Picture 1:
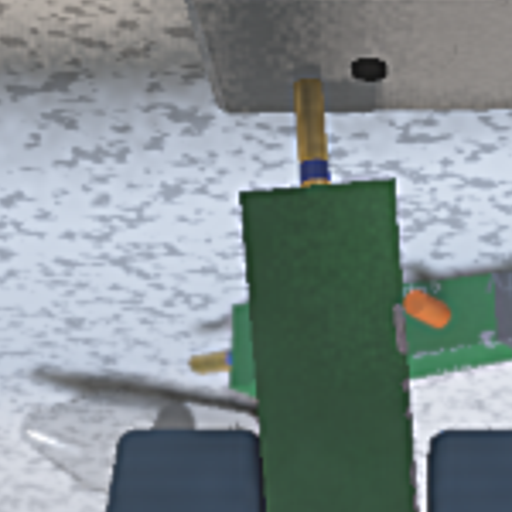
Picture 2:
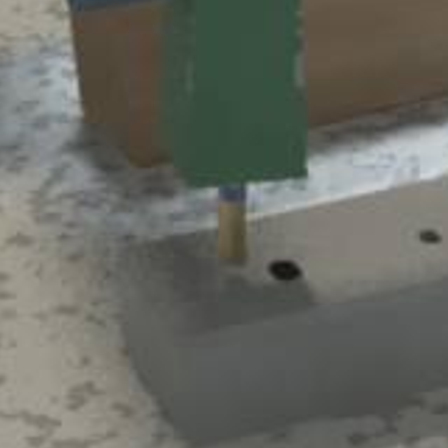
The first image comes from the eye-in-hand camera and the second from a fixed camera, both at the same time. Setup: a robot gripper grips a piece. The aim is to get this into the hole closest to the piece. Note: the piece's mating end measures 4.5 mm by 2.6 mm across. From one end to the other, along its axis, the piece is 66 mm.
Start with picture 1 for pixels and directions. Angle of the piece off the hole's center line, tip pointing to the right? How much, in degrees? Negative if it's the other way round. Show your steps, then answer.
Tip at (307, 88)
30 mm back along its center line: (337, 456)
If it were straight, that would be at (298, 459)
The difference has a component of 38.4 px to the right
At about 13.25 px/mm, that's 38.4 / 13.25 = 2.9 mm
Its rear end leans asin(2.9 / 30) = 6° that way, so its tip points to the left
=> -6
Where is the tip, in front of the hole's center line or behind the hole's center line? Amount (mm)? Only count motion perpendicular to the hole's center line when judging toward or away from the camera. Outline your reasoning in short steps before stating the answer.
Picture 1: tip at (307, 88), hole at (369, 69)
Picture 2: tip at (232, 258), hole at (284, 270)
Let g be the gap along the axis, d the offset away from picture 1's camera, and s the offset to the right in picture 1
s ≈ -5.3 mm
In picture 1 it looks 1.6 mm out along the axis: 0.91 g + 0.4 d + 0.01 s = 1.6
In picture 2 it looks 1.7 mm out along the axis: 0.89 g - 0.44 d + 0.1 s = 1.7
Solving: g = 2.1 mm, d = -0.7 mm
=> in front, 0.7 mm
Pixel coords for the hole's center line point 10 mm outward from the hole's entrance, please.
(369, 180)
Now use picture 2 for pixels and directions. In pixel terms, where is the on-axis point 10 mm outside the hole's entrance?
(276, 184)
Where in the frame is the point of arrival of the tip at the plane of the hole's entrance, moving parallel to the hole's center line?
(234, 277)
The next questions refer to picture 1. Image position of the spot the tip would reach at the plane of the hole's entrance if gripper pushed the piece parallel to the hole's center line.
(308, 65)
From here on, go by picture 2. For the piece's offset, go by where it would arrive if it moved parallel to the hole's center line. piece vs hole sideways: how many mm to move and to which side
5.4 mm, right
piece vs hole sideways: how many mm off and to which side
5.4 mm, left
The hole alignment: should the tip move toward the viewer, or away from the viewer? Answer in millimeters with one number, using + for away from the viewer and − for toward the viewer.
0.4
